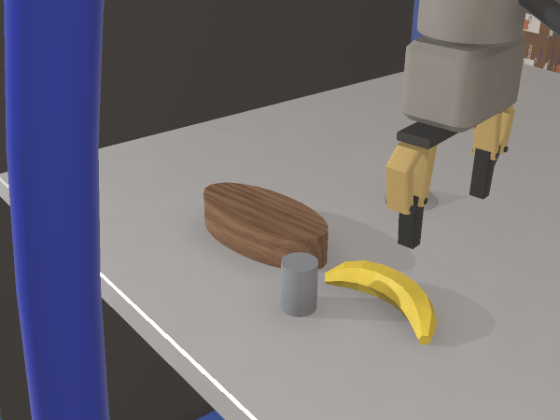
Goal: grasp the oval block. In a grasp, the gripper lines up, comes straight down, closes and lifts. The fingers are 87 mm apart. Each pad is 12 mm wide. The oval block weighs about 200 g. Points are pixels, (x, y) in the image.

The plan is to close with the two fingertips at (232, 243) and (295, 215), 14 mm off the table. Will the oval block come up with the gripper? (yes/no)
yes
